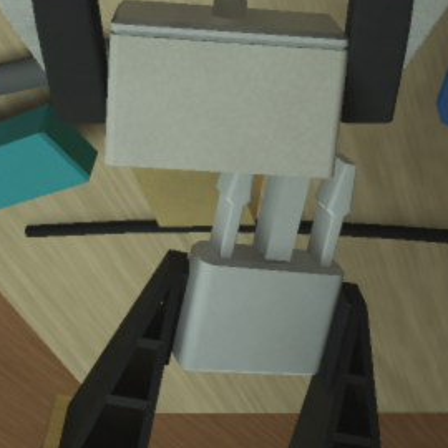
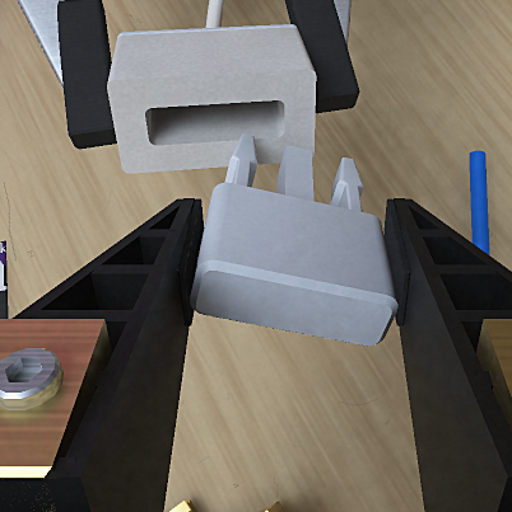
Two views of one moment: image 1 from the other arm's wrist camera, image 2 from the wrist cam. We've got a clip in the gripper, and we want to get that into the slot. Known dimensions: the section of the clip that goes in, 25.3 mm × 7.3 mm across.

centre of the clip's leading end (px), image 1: [295, 152]
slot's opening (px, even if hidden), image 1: [218, 152]
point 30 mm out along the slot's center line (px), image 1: [206, 308]
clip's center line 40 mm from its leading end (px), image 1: [247, 348]
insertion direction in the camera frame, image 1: [0.08, -0.96, -0.28]
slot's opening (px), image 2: [216, 123]
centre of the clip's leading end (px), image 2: [294, 162]
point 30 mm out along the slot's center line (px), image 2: [225, 218]
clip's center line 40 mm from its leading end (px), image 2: [294, 295]
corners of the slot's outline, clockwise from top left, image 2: [144, 108], [284, 99], [284, 136], [149, 146]
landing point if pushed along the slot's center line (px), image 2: [292, 157]
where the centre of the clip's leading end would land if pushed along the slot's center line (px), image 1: [296, 142]

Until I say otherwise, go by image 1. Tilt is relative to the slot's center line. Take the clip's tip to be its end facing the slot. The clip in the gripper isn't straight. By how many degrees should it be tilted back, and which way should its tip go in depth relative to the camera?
4°, tip toward the camera

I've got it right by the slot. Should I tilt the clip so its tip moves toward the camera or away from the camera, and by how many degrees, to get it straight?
Tip toward the camera, 4°

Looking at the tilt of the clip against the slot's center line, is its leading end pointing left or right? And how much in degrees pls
right, 8°

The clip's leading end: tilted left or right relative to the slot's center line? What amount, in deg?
right, 8°

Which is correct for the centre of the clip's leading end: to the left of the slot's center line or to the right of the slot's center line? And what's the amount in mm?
right, 13.6 mm

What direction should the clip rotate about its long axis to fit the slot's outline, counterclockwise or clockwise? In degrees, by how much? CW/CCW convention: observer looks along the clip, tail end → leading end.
counterclockwise, 15°

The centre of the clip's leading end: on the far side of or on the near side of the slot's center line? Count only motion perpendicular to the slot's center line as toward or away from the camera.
far side

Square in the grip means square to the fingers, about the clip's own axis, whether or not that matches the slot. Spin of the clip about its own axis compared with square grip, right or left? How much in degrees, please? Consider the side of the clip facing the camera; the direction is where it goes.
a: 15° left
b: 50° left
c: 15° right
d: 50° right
c
